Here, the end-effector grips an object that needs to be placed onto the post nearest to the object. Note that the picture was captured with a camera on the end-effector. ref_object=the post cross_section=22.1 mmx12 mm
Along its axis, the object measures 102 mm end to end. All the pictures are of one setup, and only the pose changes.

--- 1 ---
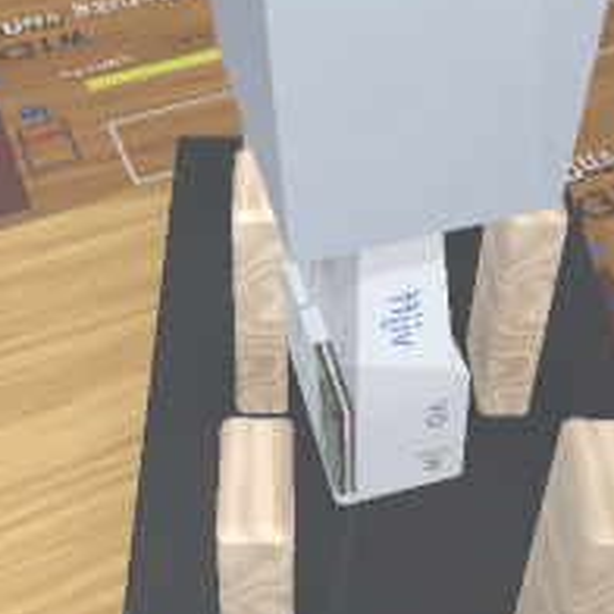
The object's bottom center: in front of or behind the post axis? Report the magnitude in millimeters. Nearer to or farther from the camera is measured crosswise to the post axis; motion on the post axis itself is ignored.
2 mm behind
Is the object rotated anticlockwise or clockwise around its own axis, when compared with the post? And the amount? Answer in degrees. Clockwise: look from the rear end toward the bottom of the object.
14° anticlockwise
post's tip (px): [256, 470]

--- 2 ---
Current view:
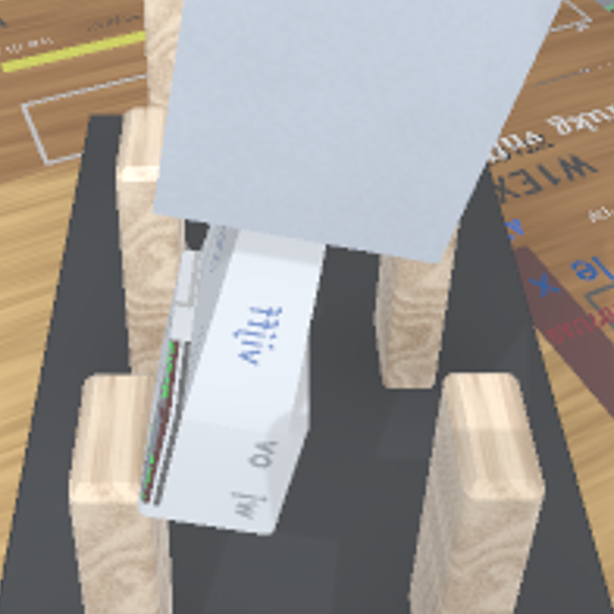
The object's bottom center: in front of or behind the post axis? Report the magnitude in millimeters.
5 mm in front
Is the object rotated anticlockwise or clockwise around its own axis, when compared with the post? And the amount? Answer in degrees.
3° clockwise
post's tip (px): [115, 426]

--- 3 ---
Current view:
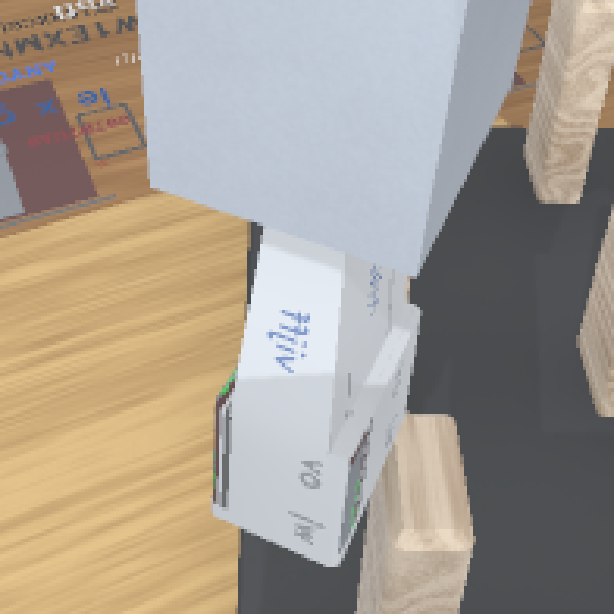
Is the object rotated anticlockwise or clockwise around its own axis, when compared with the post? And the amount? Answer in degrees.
25° clockwise
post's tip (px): [425, 469]

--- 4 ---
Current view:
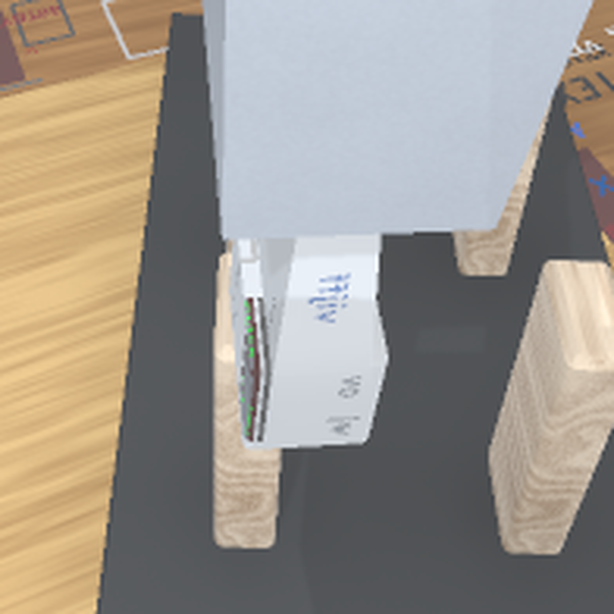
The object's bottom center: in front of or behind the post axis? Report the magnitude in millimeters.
12 mm in front
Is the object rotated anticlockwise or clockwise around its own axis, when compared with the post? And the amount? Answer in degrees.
6° anticlockwise
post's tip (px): [252, 297]

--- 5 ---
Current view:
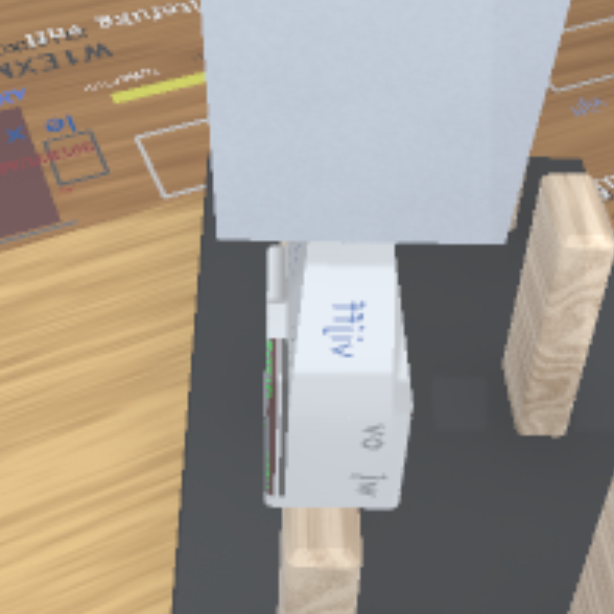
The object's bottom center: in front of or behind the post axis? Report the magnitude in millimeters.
0 mm
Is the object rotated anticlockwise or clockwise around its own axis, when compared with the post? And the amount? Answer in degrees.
0°
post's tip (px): [322, 493]

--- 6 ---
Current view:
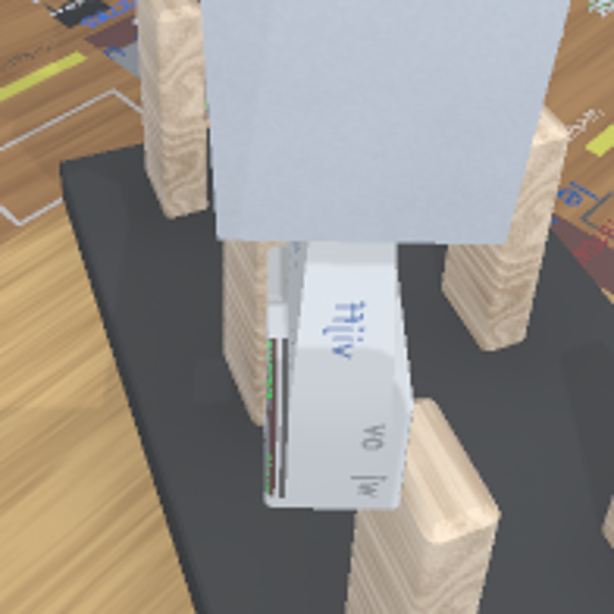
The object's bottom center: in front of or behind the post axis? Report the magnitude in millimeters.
3 mm behind
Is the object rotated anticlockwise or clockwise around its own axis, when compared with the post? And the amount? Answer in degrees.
21° clockwise
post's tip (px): [431, 458]
